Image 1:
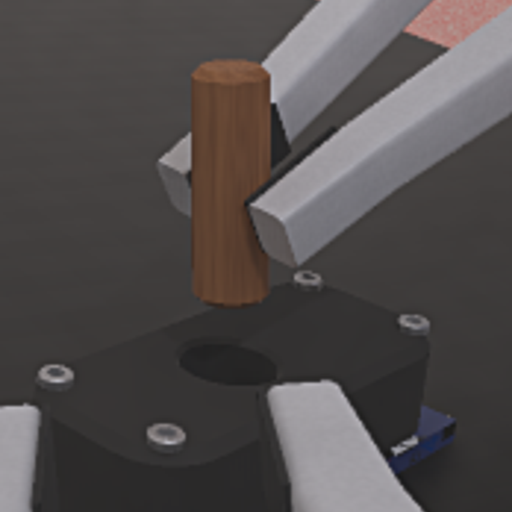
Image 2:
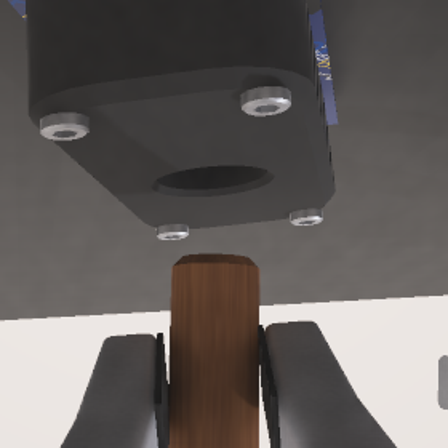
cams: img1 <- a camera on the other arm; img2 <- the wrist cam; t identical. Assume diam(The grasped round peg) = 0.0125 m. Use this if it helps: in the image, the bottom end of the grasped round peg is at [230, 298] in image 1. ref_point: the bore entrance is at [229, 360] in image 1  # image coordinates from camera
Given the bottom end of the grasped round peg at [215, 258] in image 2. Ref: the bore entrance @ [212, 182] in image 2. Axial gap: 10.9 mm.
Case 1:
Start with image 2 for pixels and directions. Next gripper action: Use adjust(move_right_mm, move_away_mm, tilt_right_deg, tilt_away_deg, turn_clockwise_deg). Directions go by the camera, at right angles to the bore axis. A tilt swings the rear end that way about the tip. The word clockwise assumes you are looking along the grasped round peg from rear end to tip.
adjust(0.5, -0.8, 6, -3, 0)
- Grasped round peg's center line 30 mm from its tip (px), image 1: [230, 118]
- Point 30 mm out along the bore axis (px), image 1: [249, 187]
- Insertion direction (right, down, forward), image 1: [-0.09, 0.97, 0.22]
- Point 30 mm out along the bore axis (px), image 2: [231, 397]
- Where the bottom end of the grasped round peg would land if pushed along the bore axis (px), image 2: [209, 183]
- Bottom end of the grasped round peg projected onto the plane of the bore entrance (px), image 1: [223, 360]
